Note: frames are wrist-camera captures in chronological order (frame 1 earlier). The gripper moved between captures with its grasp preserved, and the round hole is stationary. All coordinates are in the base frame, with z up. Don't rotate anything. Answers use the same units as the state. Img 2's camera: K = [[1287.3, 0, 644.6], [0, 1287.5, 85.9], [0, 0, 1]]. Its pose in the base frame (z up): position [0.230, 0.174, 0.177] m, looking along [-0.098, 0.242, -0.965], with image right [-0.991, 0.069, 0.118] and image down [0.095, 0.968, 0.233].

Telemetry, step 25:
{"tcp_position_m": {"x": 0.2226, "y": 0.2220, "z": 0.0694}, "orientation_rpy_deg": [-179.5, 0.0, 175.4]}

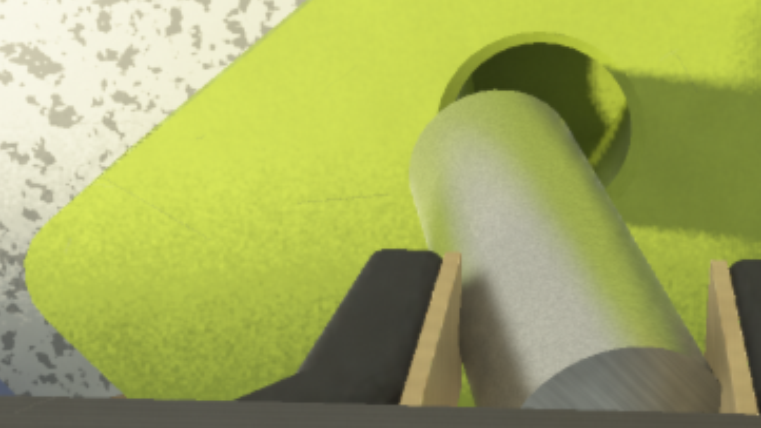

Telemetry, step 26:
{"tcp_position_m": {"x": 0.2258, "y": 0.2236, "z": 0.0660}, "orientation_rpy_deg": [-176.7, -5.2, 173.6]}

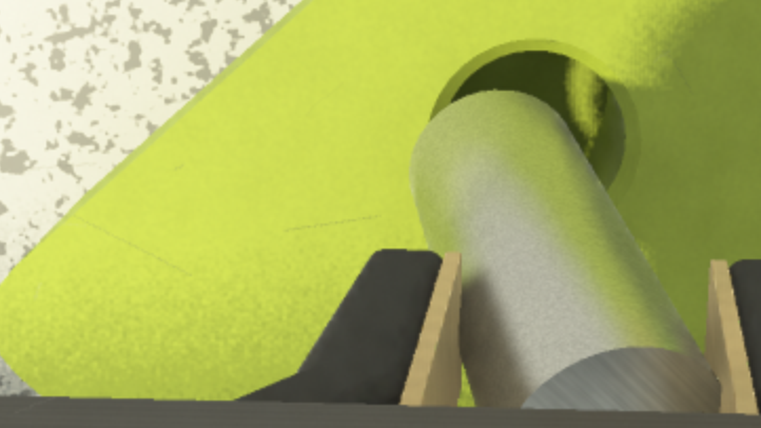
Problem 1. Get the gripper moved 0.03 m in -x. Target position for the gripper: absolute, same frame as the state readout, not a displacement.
{"x": 0.1958, "y": 0.2236, "z": 0.0660}
